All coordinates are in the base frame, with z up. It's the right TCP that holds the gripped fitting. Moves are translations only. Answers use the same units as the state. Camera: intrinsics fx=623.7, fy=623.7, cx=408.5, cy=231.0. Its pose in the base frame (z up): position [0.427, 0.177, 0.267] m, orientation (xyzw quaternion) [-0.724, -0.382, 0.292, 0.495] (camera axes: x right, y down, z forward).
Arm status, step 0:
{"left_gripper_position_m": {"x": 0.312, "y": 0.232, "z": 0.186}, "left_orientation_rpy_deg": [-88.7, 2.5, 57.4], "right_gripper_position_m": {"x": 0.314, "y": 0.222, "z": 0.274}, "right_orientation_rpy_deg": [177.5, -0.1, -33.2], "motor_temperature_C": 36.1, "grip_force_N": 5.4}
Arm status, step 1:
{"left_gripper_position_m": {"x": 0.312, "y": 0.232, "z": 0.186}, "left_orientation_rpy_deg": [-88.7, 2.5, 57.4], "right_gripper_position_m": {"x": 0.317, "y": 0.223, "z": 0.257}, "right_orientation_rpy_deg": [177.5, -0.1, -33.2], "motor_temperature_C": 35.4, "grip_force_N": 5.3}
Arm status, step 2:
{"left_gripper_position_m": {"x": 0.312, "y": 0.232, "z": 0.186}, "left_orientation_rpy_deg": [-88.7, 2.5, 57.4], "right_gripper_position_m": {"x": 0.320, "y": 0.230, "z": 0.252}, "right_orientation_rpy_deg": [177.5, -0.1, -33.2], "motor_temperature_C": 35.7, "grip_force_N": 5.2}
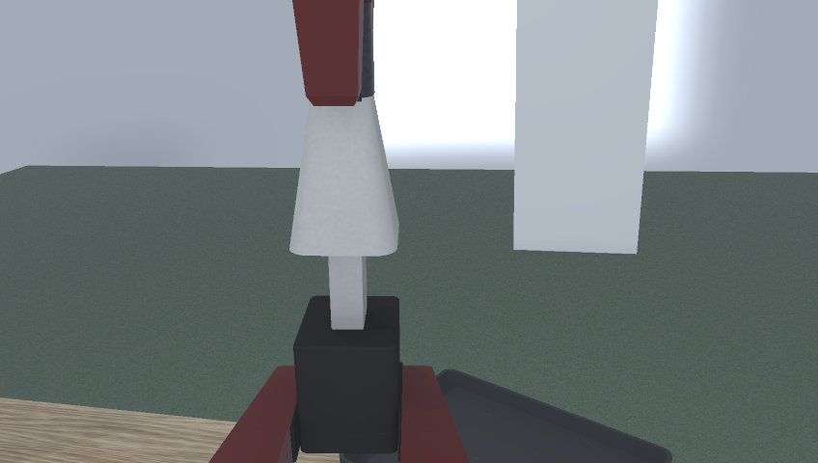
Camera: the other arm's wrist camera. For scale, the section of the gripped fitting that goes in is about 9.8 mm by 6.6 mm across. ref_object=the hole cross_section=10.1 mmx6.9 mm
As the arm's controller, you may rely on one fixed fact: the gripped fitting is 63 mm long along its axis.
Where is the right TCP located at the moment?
{"x": 0.320, "y": 0.230, "z": 0.252}
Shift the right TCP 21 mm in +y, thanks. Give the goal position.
{"x": 0.320, "y": 0.251, "z": 0.252}
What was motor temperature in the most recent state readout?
35.7 C
